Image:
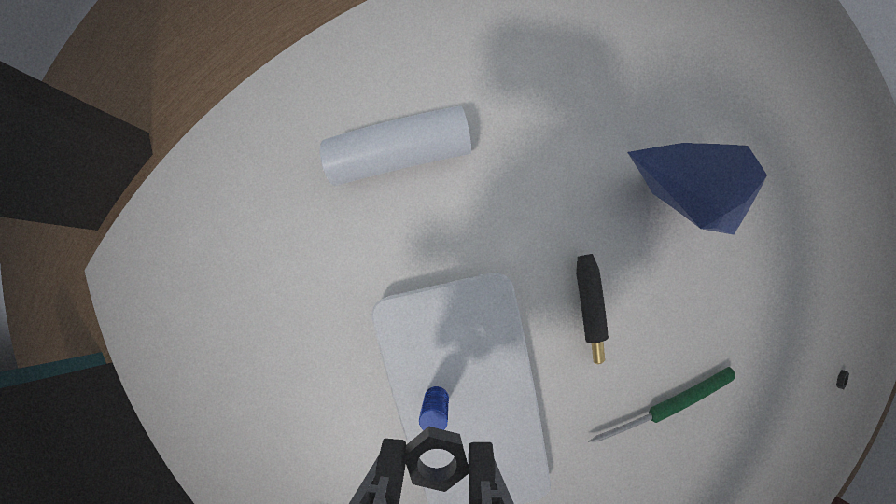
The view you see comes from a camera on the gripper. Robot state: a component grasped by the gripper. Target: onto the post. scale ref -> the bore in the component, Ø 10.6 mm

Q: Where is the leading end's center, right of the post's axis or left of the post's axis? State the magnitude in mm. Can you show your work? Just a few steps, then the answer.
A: Leading end at (436, 452), post at (432, 422)
Gap along the axis ≈ 16.4 mm
Pushed straight on, it lands at (439, 428)
Its miss has a component of 6.7 px right
Scale that way ≈ 2.98 px/mm
Offset = 6.7 / 2.98 = 2.2 mm
Final answer: 2.2 mm right
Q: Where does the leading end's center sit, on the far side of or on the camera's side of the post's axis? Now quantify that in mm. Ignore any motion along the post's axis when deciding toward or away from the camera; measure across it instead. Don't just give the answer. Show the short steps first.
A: Leading end at (436, 452), post at (432, 422)
Gap along the axis ≈ 16.4 mm
Pushed straight on, it lands at (439, 428)
Its miss has a component of 4.9 px away from the camera
Scale that way ≈ 2.52 px/mm
Offset = 4.9 / 2.52 = 1.9 mm
Final answer: 1.9 mm to the far side
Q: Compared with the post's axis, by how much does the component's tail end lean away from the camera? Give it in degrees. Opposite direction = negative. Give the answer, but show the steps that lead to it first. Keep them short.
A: Leading end at (436, 452)
10 mm back along its center line: (437, 468)
If it were straight, that would be at (434, 471)
The difference has a component of 3.7 px towards the camera
At about 2.88 px/mm, that's 3.7 / 2.88 = 1.3 mm
Its tail end leans asin(1.3 / 10) = 7° that way, so its leading end points away from the camera
Final answer: -7
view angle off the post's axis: 27°
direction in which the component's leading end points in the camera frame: [-0.05, 0.17, 0.98]
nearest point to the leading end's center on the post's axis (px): (429, 446)
